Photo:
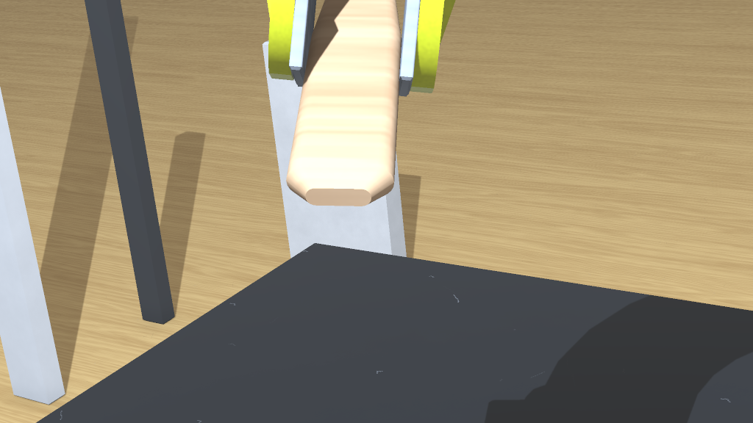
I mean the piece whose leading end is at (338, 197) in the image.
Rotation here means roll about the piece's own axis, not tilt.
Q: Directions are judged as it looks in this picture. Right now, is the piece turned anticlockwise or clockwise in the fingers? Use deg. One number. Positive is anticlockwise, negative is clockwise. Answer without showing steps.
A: +5

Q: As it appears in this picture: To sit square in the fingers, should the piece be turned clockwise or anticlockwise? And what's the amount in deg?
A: 5° clockwise

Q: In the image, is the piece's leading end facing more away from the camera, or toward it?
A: Toward

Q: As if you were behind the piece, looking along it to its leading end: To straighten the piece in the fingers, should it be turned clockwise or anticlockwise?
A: Anticlockwise

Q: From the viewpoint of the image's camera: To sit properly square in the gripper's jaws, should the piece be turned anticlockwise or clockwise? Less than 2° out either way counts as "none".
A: Clockwise
